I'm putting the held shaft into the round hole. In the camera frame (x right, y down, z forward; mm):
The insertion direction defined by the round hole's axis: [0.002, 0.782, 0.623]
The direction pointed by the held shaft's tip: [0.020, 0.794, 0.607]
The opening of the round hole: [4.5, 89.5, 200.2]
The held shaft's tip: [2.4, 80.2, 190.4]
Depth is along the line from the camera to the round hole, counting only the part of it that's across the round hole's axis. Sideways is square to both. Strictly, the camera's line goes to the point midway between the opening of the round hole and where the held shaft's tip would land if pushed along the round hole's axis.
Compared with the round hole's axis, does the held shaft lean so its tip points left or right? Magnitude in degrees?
right, 1°

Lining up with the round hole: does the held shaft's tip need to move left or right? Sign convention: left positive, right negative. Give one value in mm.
-2.1

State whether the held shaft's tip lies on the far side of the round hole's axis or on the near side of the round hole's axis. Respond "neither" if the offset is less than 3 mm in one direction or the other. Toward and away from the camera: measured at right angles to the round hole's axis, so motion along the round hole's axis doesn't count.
neither

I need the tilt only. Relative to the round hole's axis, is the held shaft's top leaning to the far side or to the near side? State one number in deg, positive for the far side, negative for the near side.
1
